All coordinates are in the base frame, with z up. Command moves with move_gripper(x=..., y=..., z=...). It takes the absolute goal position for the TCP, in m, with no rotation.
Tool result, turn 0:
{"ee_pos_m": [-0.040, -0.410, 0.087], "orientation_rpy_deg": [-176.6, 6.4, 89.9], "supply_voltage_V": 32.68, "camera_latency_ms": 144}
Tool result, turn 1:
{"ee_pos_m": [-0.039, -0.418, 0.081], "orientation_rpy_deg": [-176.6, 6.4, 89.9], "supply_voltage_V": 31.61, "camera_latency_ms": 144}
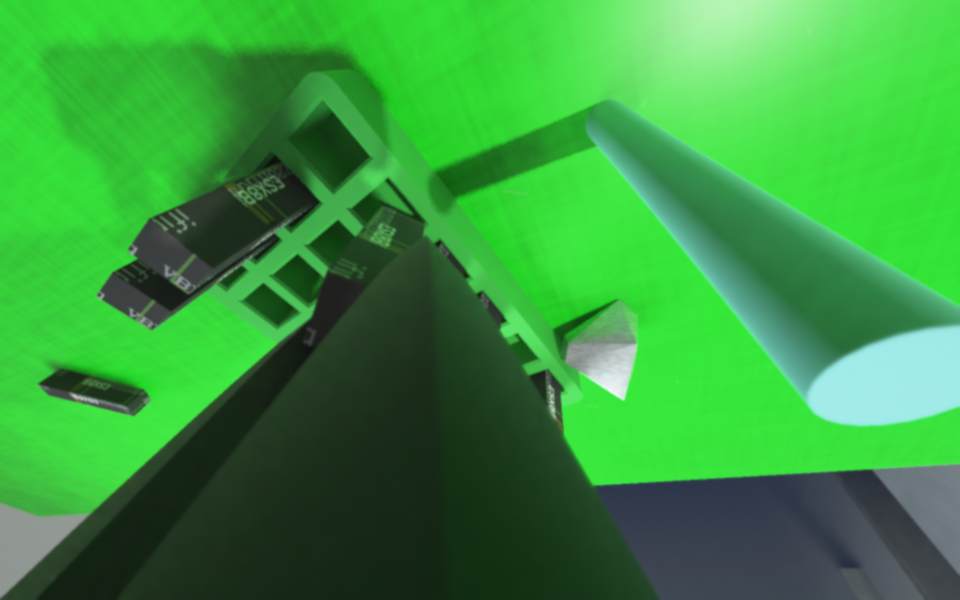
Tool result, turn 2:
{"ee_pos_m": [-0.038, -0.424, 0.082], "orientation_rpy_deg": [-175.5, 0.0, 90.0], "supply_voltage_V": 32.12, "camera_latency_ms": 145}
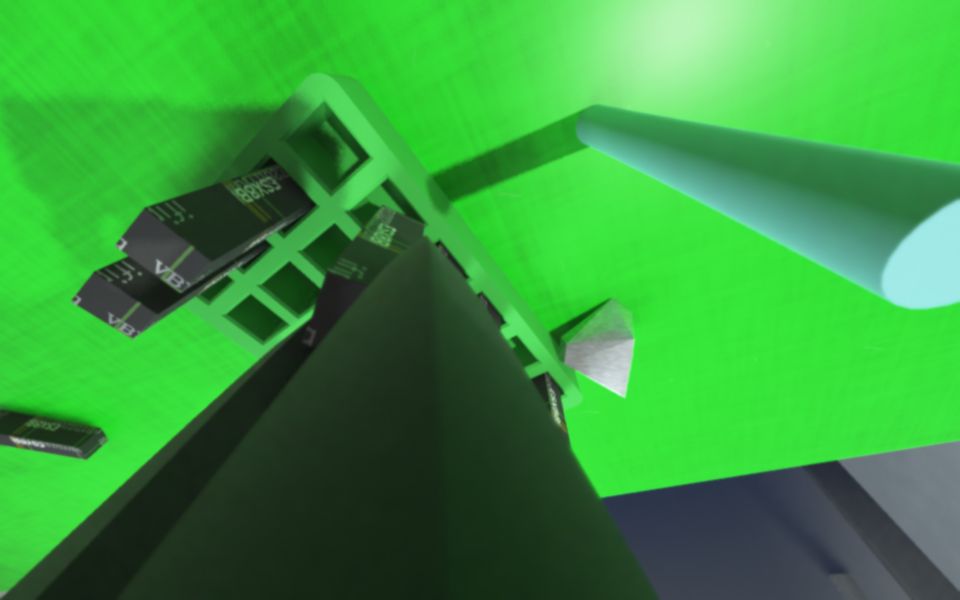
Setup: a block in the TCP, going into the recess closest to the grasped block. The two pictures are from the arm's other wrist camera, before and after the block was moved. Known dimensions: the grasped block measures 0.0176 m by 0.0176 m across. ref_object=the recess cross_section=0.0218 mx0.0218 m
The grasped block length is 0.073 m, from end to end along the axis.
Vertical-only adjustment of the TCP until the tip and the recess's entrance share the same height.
move_gripper(x=-0.038, y=-0.424, z=0.079)
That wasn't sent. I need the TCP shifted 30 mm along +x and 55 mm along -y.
move_gripper(x=-0.008, y=-0.479, z=0.082)
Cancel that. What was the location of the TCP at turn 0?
[-0.040, -0.410, 0.087]
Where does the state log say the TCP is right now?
[-0.038, -0.424, 0.082]
